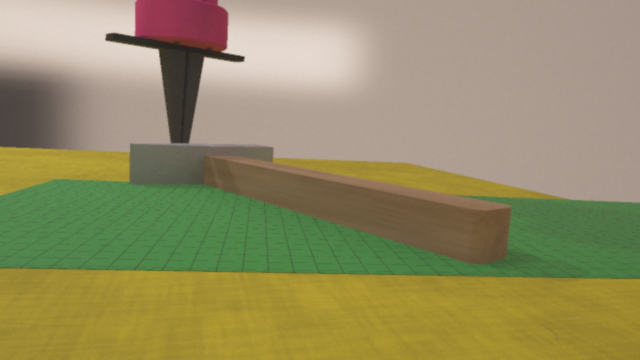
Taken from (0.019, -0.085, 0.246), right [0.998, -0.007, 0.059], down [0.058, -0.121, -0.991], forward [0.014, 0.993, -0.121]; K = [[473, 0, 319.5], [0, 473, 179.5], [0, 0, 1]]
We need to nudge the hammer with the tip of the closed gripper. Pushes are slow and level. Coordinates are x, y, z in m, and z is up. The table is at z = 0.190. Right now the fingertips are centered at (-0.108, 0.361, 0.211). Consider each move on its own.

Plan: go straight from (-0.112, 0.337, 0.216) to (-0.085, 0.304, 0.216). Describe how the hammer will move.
It slides, and turns counterclockwise by about 15° (seen from above).

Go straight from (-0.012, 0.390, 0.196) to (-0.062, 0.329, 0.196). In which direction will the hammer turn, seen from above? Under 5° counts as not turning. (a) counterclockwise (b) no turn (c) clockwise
a

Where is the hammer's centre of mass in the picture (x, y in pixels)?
(224, 165)
